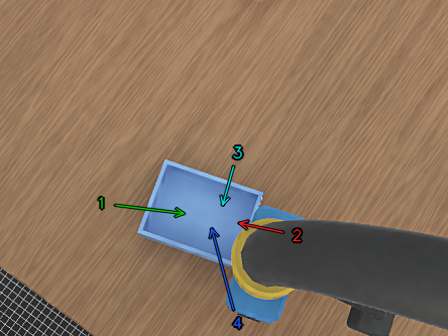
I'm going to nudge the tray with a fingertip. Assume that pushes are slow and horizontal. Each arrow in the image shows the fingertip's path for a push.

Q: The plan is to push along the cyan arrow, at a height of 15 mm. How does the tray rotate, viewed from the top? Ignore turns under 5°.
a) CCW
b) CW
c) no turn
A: b

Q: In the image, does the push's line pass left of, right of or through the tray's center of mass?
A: Right of it

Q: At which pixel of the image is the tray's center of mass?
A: [201, 215]

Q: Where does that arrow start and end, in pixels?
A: From [233, 166] to [222, 204]
